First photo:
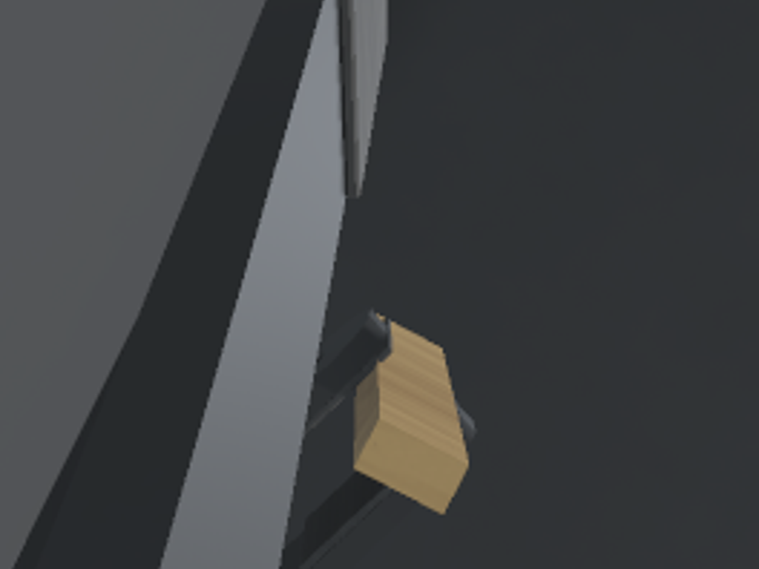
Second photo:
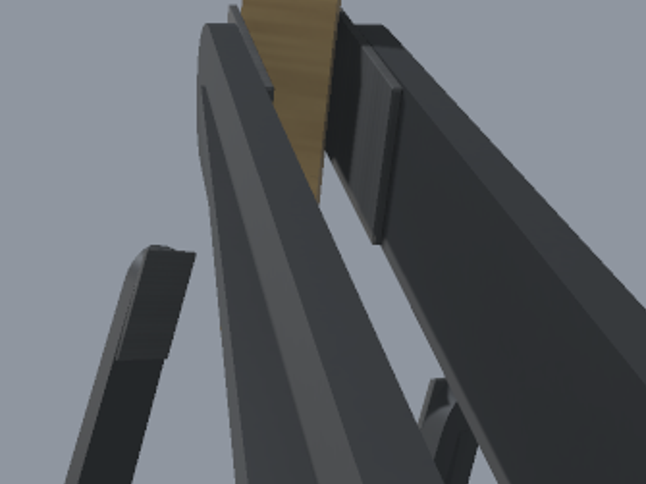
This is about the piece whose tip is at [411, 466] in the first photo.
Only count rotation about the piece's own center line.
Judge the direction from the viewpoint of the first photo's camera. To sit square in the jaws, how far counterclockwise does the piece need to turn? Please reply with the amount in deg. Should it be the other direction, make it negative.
-20

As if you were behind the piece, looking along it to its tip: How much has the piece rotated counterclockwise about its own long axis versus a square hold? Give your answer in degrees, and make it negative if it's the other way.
-20
